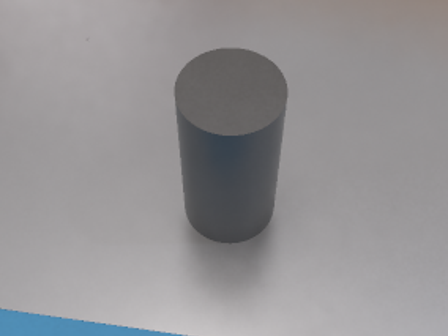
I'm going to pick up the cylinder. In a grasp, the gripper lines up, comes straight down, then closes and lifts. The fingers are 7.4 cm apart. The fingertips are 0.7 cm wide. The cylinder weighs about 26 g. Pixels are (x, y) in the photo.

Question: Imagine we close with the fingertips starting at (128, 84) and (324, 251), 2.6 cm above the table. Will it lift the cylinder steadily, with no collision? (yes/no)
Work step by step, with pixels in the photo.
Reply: Way in: clear.
The fingers overlap it by 2.7 cm from their tips.
Width at the pads: 2.6 cm
Once gripped, the pads press on it head-on.
Weight: about 26 g
Center of mass: (230, 153), 0.4 cm horizontally from the middle of where it's gripped
The pads can hold that.
Answer: yes
